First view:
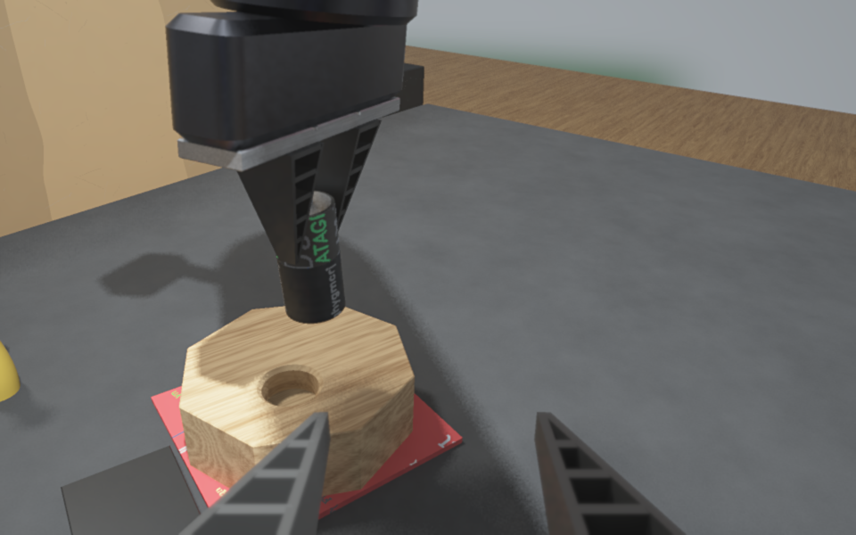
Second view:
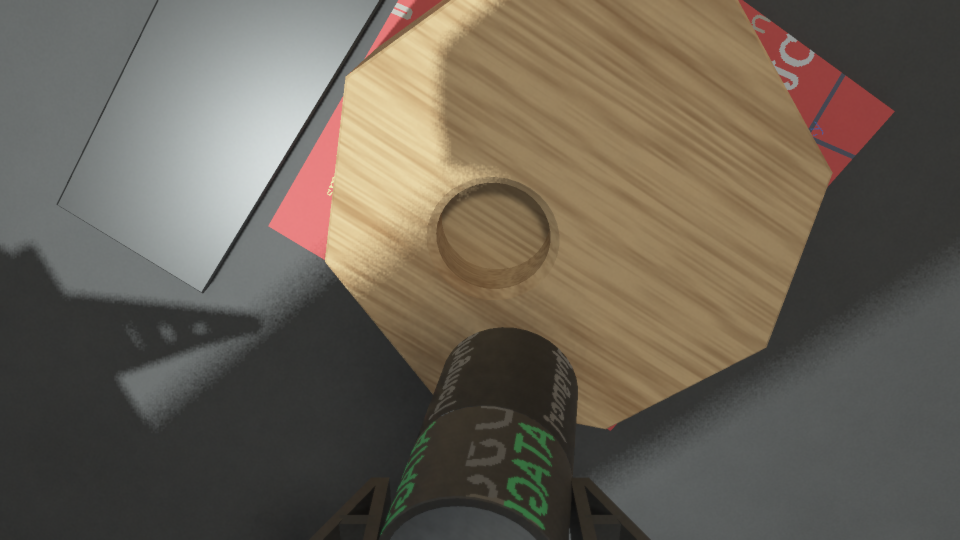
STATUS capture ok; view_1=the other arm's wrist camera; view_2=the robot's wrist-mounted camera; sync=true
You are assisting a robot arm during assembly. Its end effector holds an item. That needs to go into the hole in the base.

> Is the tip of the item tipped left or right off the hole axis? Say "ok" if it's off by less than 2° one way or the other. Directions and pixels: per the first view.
Right

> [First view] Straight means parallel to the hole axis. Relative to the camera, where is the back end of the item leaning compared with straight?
Toward the camera

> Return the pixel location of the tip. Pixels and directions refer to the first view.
(315, 306)

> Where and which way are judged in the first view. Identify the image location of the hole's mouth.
(290, 384)

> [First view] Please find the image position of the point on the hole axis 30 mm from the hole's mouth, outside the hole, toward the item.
(286, 331)

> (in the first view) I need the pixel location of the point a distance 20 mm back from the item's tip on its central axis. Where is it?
(310, 267)

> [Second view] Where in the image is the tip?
(508, 388)

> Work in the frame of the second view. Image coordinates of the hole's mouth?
(492, 240)

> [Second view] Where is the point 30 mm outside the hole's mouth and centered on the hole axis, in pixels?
(484, 298)

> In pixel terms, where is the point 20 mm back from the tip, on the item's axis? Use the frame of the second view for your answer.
(495, 449)

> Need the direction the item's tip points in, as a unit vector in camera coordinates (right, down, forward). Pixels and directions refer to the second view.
[0.14, -0.38, 0.92]

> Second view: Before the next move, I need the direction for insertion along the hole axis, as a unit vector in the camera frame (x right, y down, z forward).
[0.07, -0.41, 0.91]

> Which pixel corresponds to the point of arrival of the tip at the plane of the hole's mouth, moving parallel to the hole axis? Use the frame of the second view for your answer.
(515, 290)

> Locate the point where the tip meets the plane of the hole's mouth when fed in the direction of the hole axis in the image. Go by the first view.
(319, 384)
